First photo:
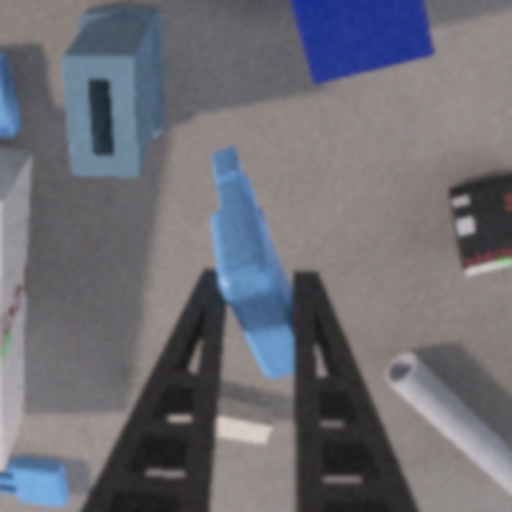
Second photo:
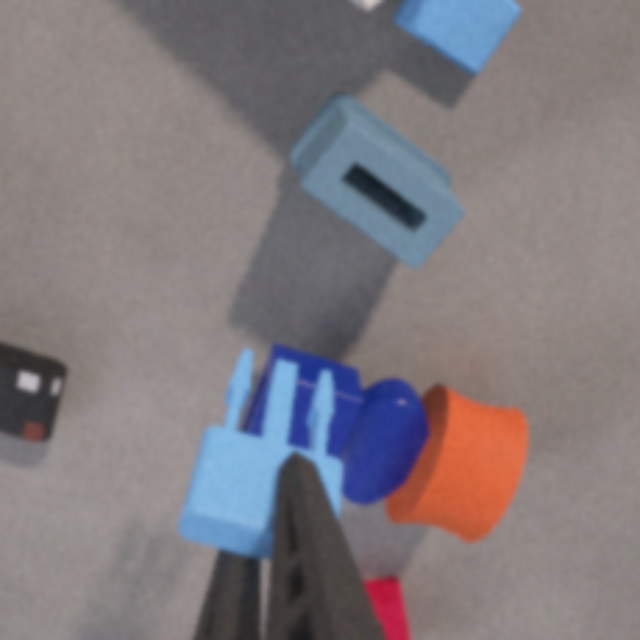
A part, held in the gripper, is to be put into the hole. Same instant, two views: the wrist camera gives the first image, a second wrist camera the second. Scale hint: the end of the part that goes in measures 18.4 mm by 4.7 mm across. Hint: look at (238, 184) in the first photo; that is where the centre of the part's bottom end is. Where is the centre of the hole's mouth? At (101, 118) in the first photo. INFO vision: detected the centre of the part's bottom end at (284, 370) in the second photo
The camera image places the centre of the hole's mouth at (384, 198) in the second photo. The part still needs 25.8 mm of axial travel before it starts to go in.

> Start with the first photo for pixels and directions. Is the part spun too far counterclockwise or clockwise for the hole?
Counterclockwise
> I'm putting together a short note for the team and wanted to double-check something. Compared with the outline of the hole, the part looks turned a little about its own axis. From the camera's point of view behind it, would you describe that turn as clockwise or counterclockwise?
Counterclockwise
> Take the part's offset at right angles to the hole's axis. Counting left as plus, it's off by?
-31 mm
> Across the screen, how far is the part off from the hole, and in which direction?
31 mm to the right
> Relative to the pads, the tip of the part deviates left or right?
Left
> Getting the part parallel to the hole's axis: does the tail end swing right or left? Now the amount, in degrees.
8.1° left
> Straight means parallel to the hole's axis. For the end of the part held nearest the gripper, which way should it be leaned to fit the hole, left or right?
left
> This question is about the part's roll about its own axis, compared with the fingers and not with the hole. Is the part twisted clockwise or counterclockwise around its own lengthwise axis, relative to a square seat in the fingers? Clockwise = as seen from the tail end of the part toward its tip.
Counterclockwise
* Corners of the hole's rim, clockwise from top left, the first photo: (86, 78), (110, 79), (115, 156), (93, 155)
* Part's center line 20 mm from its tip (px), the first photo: (250, 242)
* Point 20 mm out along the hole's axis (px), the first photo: (81, 159)
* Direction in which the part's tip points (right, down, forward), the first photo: [-0.11, -0.48, 0.87]
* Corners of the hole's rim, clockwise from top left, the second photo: (355, 160), (429, 216), (413, 236), (338, 181)
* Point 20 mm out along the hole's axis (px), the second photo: (397, 229)
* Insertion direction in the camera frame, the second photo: [0.04, -0.47, 0.88]
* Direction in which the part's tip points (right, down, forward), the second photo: [0.12, -0.57, 0.81]
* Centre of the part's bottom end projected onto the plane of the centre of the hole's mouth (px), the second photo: (284, 313)
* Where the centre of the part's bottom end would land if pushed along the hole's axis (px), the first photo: (243, 127)
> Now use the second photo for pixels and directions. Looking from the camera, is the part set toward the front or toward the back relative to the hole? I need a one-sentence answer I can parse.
It is set toward the back.
